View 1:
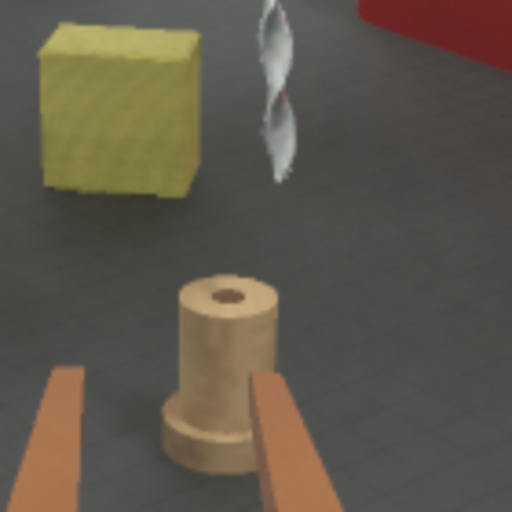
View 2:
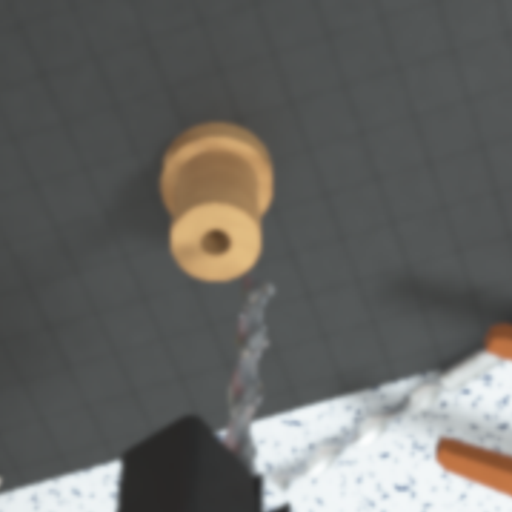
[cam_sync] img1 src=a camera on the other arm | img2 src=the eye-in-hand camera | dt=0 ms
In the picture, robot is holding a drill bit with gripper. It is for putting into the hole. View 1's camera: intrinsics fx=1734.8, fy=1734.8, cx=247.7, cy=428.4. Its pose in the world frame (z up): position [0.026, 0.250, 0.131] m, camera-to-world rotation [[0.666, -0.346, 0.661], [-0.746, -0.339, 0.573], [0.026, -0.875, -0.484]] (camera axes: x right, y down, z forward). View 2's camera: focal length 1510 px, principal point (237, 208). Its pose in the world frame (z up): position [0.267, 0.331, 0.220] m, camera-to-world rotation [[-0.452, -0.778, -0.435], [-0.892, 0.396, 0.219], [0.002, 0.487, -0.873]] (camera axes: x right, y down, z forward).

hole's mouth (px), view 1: (228, 296)
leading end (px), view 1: (281, 175)
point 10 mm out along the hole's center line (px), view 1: (230, 222)
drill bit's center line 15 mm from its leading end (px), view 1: (274, 50)
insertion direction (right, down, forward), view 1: [-0.03, 0.87, 0.48]
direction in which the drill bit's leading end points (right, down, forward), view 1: [0.06, 0.89, 0.44]
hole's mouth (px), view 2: (215, 242)
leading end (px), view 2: (257, 283)
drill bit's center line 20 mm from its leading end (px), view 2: (247, 384)
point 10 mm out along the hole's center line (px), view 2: (215, 280)
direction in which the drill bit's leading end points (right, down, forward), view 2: [0.07, -0.54, 0.84]
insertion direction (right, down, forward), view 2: [0.00, -0.49, 0.87]
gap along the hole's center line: 17.5 mm
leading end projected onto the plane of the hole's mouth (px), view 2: (256, 215)
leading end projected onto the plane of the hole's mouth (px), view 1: (276, 309)
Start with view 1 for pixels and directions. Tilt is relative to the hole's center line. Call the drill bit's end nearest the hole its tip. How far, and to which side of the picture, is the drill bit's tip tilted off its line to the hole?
5° to the right
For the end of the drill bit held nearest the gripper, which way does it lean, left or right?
left
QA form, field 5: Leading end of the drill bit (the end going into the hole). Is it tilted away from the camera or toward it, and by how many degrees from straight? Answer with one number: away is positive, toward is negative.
-3°
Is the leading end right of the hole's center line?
yes
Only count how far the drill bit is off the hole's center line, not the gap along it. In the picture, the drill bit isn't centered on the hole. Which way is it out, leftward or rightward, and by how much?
Rightward, 6.1 mm
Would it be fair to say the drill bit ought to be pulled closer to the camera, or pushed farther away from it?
pushed
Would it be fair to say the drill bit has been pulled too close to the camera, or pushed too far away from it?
pulled
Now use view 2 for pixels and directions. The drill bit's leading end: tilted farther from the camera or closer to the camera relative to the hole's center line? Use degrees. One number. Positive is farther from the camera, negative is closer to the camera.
-4
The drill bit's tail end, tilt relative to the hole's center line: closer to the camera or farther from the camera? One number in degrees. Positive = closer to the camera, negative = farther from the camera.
-4
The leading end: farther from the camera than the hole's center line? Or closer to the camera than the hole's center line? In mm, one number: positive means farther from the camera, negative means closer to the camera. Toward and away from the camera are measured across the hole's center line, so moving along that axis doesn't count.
-4.3
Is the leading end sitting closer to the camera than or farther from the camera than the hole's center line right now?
closer
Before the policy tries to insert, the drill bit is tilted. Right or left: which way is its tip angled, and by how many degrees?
Right, 4 degrees
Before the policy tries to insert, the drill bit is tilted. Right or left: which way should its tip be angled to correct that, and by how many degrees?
Left, 4 degrees
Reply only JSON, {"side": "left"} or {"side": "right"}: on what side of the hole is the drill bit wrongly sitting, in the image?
{"side": "right"}
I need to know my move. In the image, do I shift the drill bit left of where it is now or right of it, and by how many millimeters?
Left of it, 5.6 mm
